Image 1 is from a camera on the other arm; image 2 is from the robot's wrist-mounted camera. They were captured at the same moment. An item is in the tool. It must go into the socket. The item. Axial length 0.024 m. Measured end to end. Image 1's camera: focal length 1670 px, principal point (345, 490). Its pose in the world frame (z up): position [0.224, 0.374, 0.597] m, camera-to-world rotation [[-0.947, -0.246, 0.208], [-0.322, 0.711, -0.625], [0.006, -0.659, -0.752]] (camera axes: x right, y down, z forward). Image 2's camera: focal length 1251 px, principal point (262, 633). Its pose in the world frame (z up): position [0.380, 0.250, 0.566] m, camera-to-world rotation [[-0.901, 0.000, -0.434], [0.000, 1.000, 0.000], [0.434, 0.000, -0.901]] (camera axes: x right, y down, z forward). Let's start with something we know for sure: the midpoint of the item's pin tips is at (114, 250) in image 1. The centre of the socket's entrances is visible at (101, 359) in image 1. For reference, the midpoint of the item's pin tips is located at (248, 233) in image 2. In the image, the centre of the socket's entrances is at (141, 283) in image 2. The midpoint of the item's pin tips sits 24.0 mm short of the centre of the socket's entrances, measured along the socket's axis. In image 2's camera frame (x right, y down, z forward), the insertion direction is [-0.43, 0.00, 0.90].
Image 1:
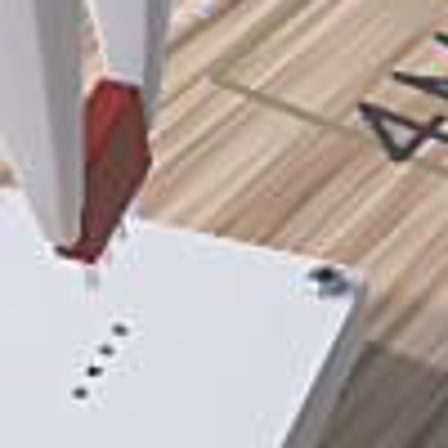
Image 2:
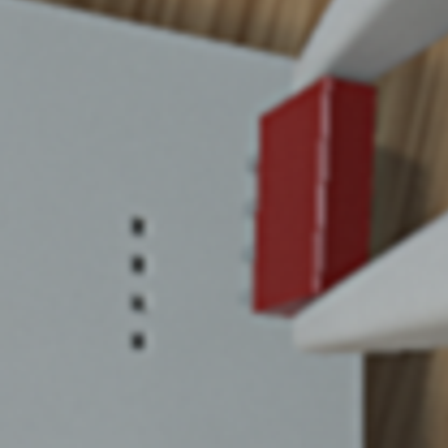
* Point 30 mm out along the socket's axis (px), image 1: (80, 213)
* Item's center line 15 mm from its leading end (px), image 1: (98, 176)
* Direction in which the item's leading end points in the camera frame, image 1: [0.03, 0.58, 0.81]
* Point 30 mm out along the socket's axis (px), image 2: (234, 215)
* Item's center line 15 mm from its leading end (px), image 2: (307, 207)
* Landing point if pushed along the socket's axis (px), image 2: (173, 284)
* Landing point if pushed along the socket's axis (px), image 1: (128, 364)
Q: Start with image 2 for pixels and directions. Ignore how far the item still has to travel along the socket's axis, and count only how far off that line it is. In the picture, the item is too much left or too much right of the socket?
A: Too much right
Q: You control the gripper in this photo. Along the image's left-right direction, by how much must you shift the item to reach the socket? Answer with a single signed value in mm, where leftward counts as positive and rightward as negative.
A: +4.5 mm
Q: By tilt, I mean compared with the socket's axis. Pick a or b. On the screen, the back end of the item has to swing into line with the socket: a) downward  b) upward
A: b
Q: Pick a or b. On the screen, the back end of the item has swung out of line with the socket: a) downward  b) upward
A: a
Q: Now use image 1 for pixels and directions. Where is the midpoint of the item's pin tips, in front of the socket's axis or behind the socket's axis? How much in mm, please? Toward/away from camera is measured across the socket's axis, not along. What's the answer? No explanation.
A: 1.9 mm in front
